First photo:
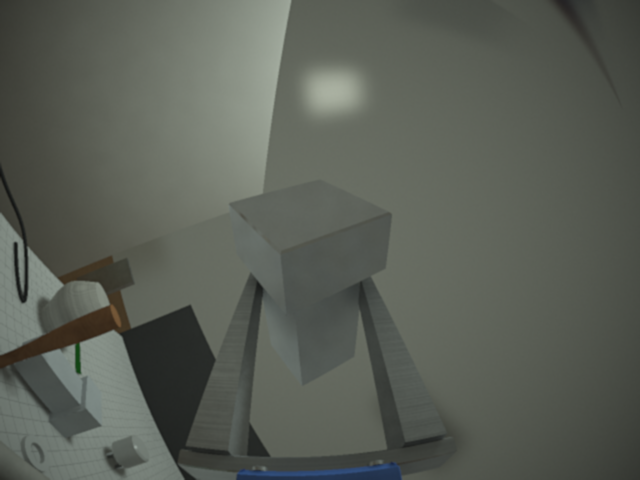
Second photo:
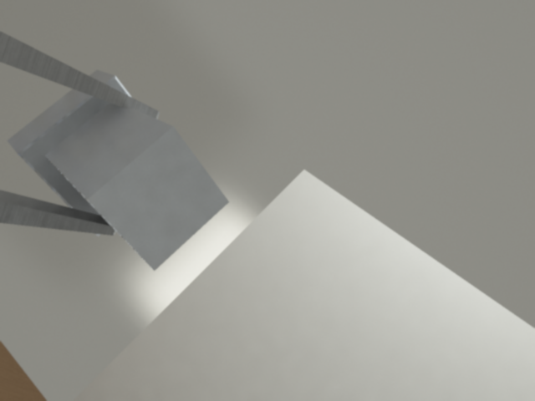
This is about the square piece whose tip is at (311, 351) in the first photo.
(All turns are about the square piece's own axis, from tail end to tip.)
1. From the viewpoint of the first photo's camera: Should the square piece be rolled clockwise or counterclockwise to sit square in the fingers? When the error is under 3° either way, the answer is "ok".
Clockwise

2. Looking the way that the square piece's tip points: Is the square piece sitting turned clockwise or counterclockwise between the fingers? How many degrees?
Counterclockwise, 31°

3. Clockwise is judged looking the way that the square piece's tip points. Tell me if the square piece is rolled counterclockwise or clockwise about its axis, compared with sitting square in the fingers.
Counterclockwise

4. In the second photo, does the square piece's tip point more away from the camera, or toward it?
Toward

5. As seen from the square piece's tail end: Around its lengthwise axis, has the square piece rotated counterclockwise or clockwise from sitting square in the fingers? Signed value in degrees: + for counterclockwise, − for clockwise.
31
